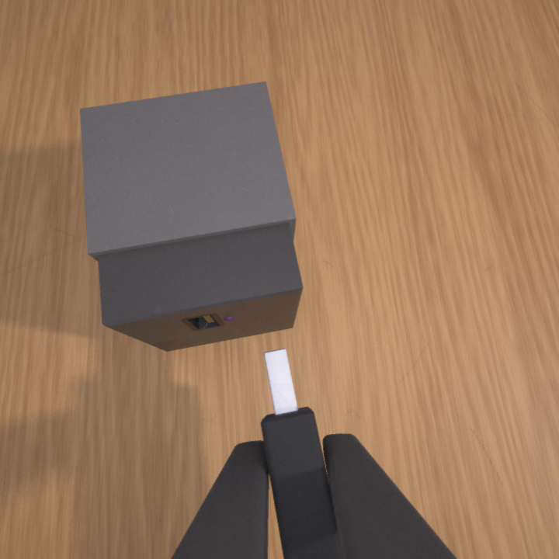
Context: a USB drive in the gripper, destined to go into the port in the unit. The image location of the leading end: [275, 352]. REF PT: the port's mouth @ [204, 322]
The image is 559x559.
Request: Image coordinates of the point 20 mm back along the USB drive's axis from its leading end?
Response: [295, 454]
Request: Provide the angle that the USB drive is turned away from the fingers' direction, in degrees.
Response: 62
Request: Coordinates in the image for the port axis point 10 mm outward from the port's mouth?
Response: [210, 369]
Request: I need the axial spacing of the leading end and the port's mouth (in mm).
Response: 9.2
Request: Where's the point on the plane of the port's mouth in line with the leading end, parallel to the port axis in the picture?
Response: [267, 310]
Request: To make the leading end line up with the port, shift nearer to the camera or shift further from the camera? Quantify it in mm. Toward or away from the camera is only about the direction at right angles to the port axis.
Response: 1.4 mm further
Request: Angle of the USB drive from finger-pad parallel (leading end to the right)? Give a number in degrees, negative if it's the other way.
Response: -6
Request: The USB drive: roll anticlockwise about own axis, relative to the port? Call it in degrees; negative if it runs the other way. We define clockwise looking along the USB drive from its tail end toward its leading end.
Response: 2
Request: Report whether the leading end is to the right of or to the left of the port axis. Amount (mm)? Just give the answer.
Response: 13.8 mm right
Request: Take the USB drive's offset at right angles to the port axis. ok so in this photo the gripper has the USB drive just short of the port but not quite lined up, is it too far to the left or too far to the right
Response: too far to the right
